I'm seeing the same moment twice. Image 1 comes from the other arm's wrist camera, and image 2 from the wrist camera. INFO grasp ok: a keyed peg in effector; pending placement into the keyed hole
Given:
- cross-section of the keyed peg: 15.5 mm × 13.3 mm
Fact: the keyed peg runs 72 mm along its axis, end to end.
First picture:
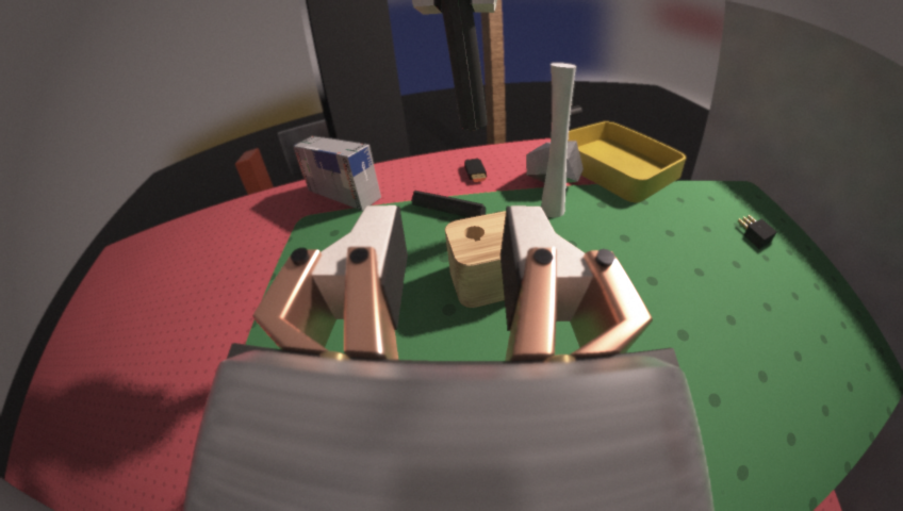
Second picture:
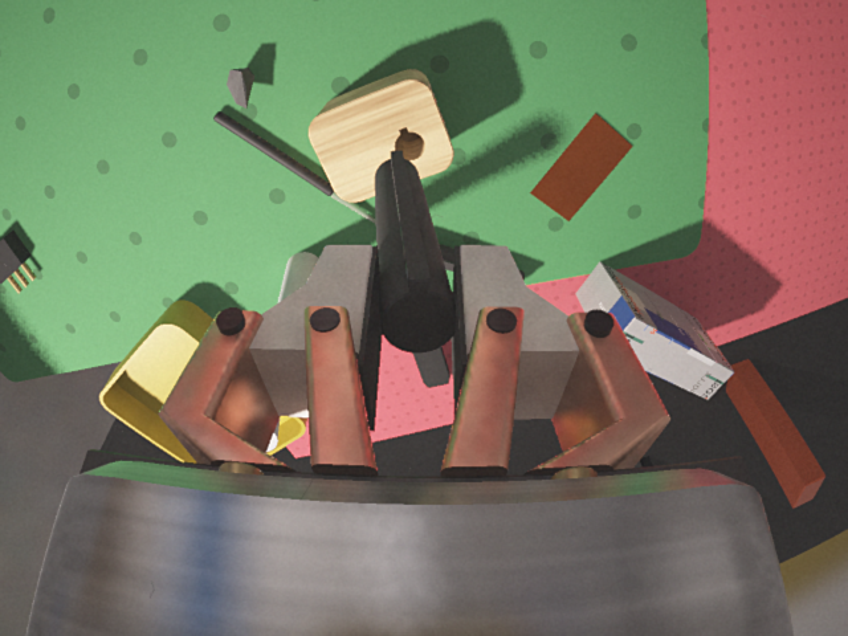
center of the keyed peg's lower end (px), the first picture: (473, 125)
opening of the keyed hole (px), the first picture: (474, 232)
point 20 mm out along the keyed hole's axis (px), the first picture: (472, 206)
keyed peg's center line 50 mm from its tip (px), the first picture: (459, 25)
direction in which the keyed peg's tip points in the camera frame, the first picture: [0.14, 0.75, 0.65]
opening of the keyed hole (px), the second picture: (409, 146)
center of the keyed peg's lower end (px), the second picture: (396, 178)
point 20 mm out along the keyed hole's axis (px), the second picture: (410, 159)
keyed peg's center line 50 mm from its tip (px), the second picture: (410, 261)
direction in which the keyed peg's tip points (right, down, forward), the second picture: [-0.10, -0.59, 0.80]
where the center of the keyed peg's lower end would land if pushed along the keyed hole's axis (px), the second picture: (399, 121)
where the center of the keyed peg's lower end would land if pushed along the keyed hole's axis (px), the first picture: (479, 244)
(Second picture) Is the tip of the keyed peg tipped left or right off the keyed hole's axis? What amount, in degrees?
left, 3.8°
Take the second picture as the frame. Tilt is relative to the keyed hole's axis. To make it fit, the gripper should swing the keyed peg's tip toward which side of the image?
Right
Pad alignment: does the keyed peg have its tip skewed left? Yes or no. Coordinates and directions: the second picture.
yes
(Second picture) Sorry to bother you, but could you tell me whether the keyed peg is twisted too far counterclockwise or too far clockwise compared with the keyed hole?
Clockwise
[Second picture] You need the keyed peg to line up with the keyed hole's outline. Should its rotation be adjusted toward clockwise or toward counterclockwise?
It should be adjusted toward counterclockwise.
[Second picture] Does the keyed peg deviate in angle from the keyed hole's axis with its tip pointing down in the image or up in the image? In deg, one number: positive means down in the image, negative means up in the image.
-0.4
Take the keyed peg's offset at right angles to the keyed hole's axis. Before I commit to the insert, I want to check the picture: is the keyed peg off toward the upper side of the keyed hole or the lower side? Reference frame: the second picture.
It's off toward the upper side in the picture.
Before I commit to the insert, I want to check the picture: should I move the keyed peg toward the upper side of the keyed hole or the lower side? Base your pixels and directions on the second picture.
Move it toward the lower side in the picture.
